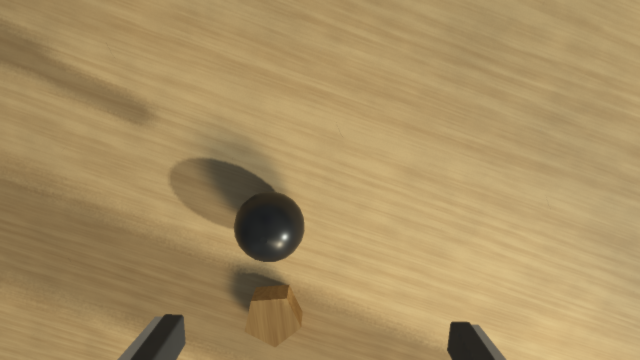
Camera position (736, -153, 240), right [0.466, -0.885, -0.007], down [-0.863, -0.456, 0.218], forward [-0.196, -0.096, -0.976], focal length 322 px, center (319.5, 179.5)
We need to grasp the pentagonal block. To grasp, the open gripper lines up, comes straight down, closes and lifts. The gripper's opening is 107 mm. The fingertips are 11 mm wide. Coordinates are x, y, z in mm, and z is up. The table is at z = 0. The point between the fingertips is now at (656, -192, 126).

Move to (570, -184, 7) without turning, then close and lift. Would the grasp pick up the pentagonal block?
Yes.

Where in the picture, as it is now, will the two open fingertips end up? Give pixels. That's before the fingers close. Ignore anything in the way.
(196, 308) and (326, 312)

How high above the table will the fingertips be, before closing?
7 mm

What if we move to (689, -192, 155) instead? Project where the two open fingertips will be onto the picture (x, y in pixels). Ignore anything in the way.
(187, 309) and (545, 318)
